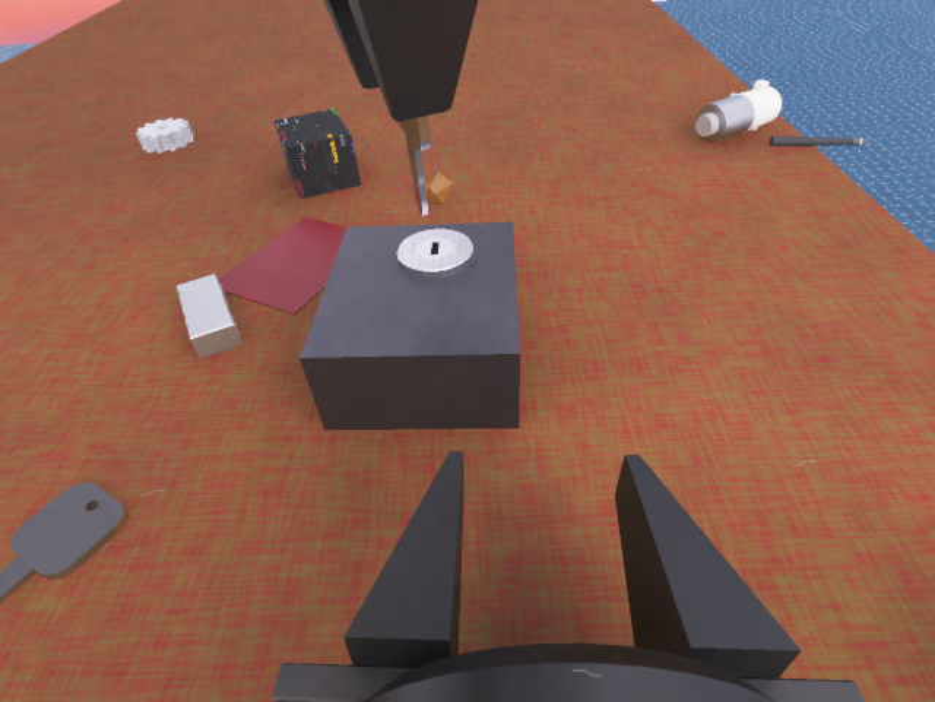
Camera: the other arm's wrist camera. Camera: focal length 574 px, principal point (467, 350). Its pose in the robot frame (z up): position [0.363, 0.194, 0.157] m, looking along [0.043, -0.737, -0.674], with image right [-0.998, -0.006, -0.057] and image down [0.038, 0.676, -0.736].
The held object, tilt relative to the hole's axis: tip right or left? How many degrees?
right, 1°
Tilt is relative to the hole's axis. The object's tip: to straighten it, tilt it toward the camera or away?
Toward, by 11°.
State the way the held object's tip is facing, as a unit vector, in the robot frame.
[0.00, -0.19, -0.98]
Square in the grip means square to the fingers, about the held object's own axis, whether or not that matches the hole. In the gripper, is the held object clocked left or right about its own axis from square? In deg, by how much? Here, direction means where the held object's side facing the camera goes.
Unclear from this view: probably between 23° left and 6° right. I'd look again from closer, or from another side.
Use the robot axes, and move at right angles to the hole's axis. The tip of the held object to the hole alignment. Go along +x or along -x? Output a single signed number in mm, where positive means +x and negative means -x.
-2.6
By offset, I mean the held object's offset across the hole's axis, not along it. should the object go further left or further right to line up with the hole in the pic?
further right
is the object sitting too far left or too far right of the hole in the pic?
too far left
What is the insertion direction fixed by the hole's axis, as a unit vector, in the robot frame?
[0.00, 0.00, -1.00]
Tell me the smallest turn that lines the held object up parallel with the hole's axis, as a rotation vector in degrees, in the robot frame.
[11, 0, 0]
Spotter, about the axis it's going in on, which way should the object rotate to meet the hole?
Clockwise
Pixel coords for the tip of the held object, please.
(424, 212)
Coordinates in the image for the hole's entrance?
(434, 248)
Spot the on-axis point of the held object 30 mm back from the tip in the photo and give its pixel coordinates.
(412, 139)
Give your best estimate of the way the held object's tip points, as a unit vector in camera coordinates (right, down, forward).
[0.06, 0.59, 0.80]
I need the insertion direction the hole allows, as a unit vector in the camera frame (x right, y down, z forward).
[0.06, 0.74, 0.67]
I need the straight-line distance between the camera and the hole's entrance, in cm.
22.2 cm
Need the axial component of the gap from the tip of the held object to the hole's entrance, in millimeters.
15.1 mm
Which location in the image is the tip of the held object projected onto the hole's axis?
(431, 212)
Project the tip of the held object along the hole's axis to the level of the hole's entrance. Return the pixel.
(428, 248)
